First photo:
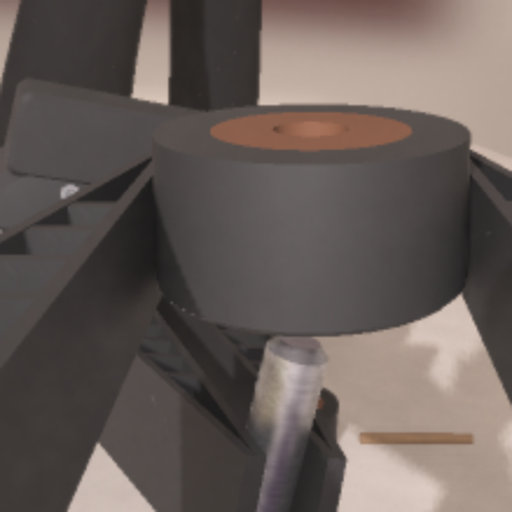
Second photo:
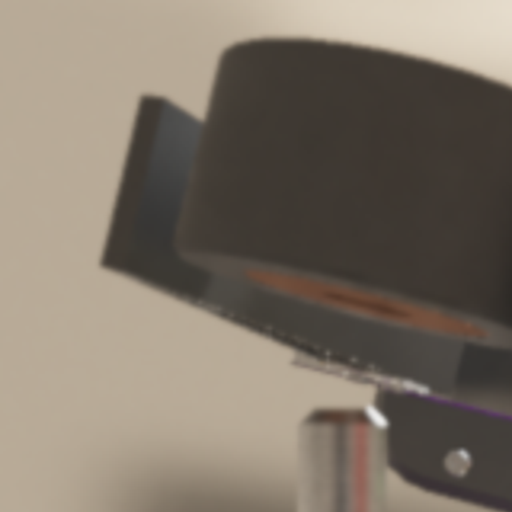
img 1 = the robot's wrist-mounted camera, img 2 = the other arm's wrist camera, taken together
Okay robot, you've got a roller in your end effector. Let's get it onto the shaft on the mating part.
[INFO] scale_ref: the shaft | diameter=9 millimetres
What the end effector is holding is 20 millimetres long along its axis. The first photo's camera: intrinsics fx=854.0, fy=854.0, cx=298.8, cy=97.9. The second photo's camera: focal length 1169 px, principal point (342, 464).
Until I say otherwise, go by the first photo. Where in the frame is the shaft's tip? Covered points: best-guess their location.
(300, 340)
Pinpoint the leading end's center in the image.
(311, 274)
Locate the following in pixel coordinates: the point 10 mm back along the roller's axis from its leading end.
(311, 201)
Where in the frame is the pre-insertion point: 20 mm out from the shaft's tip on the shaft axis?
(334, 203)
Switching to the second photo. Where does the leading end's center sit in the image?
(366, 304)
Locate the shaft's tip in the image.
(342, 408)
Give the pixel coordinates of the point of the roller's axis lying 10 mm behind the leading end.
(390, 209)
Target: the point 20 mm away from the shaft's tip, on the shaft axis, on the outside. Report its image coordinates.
(342, 208)
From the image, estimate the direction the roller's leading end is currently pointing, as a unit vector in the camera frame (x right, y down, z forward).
[-0.25, 0.97, 0.06]
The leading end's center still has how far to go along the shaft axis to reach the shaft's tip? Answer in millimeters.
10.7 mm
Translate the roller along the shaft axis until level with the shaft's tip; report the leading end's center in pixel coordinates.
(365, 409)
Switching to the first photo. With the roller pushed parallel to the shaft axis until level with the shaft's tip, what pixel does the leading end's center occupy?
(292, 349)
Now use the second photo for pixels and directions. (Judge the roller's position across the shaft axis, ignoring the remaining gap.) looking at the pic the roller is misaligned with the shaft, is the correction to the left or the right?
to the left
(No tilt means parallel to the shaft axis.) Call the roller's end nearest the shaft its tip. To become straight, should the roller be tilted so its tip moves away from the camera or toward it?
It should be tilted so its tip moves toward the camera.
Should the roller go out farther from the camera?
No
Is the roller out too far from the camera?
Yes
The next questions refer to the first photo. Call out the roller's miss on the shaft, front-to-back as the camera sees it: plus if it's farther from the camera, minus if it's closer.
-4.0 mm
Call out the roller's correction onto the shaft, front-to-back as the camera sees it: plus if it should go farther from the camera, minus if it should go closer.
+4.0 mm
